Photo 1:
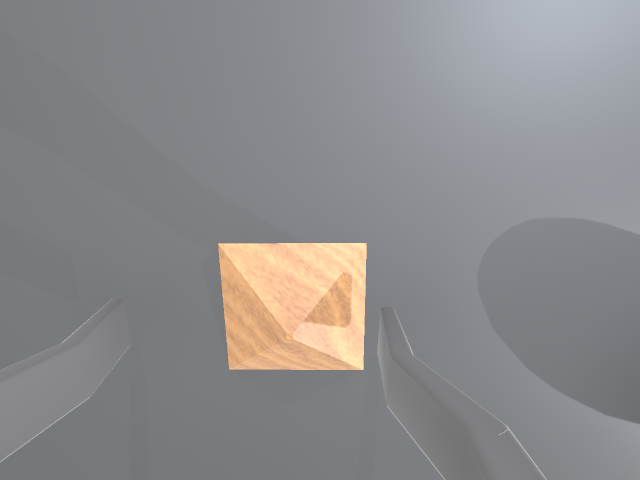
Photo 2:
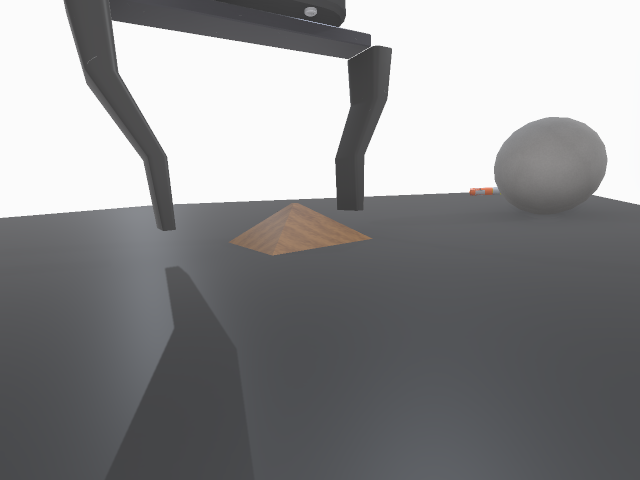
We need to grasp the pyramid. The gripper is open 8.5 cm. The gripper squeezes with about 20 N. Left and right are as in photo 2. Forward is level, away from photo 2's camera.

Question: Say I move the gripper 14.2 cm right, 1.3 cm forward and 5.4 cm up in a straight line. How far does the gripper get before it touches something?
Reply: All the way
